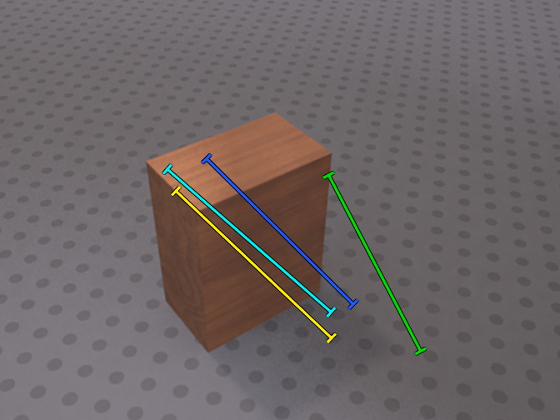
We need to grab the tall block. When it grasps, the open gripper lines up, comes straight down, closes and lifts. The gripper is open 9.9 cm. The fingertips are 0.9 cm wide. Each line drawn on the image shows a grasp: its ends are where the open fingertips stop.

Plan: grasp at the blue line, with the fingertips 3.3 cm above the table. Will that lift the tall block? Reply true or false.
true
